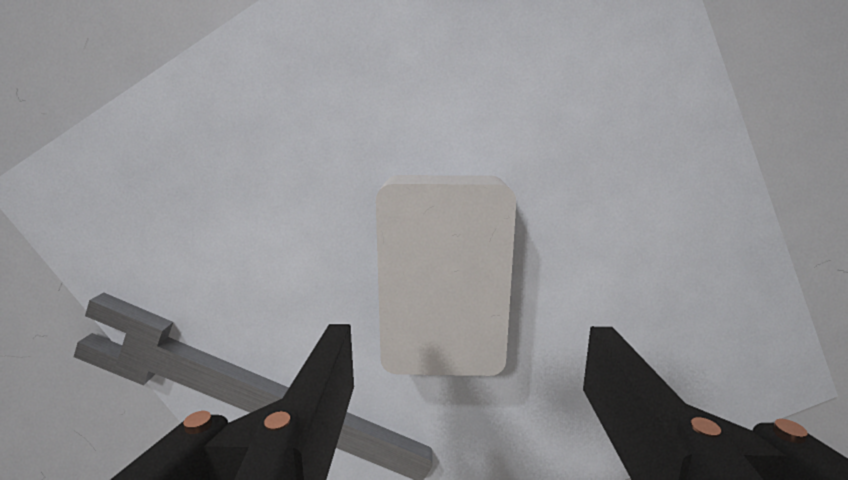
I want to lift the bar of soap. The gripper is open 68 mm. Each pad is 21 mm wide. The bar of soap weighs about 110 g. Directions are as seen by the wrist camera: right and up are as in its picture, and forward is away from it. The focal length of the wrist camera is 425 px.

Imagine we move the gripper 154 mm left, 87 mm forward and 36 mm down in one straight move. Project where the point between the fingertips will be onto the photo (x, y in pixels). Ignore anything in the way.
[140, 381]

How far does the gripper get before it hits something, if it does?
All the way
